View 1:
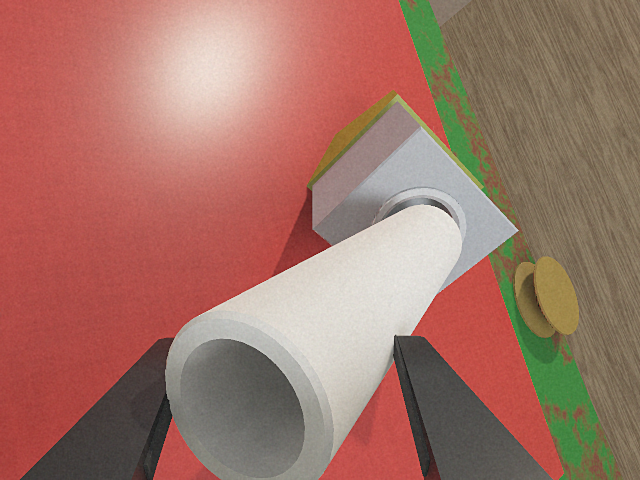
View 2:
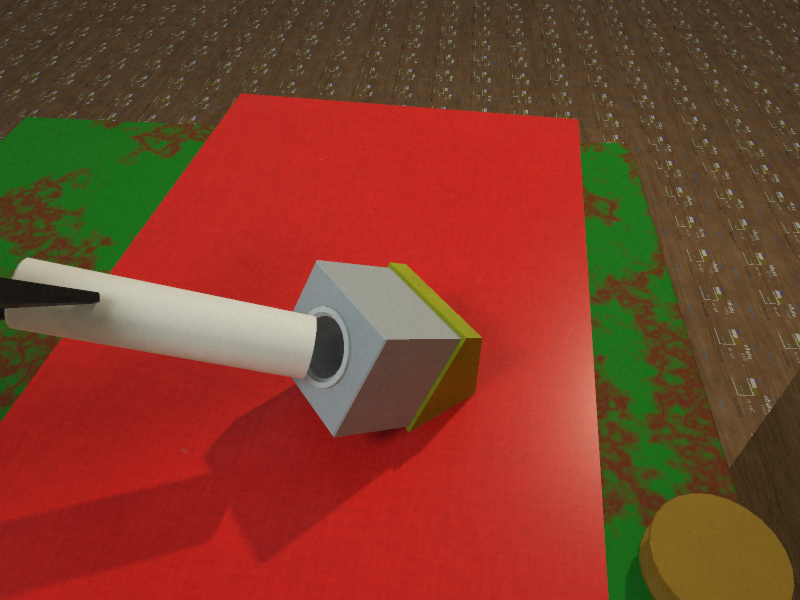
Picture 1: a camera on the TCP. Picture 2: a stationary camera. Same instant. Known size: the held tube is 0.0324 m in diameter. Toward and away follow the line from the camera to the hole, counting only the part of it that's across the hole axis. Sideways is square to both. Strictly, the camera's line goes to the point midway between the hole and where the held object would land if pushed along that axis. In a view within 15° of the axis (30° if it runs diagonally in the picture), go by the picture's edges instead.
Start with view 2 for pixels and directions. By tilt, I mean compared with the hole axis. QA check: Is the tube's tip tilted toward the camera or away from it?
The tip is tilted 28° toward the camera.

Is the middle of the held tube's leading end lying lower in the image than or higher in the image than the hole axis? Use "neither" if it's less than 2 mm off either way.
neither
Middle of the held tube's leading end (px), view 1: (422, 242)
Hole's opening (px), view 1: (418, 233)
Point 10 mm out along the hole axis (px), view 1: (423, 244)
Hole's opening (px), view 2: (321, 347)
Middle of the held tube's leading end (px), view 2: (308, 347)
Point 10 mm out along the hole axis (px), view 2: (305, 347)
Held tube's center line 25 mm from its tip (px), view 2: (259, 338)
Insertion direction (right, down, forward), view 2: [0.70, 0.04, 0.71]
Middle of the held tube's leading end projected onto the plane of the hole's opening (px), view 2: (321, 347)
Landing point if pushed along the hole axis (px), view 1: (418, 233)

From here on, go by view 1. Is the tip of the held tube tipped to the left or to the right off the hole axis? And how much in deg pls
16 degrees right
